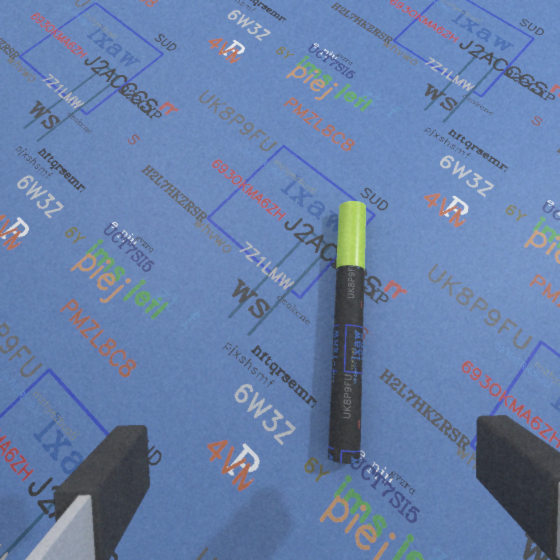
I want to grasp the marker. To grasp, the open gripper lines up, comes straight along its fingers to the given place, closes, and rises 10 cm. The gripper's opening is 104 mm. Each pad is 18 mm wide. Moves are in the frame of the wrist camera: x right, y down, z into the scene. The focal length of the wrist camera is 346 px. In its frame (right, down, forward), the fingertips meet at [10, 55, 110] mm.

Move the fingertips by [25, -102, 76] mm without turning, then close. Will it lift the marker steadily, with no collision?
No.
